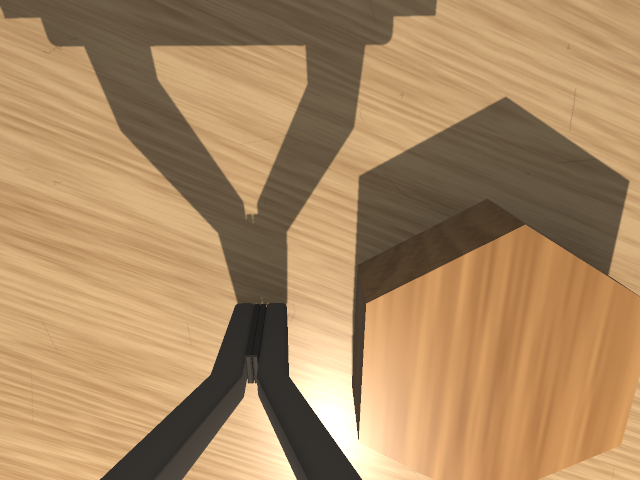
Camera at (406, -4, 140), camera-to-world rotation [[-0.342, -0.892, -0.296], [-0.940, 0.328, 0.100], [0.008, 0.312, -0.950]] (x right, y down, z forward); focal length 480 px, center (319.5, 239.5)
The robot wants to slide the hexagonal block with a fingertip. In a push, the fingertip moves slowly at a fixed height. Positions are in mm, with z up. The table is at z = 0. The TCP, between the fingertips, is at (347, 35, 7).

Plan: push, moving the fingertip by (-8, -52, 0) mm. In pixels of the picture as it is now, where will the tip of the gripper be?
(431, 283)

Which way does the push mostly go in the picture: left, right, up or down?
right

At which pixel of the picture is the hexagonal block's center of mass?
(484, 351)

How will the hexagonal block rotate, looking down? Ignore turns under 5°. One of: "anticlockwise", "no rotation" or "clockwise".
clockwise
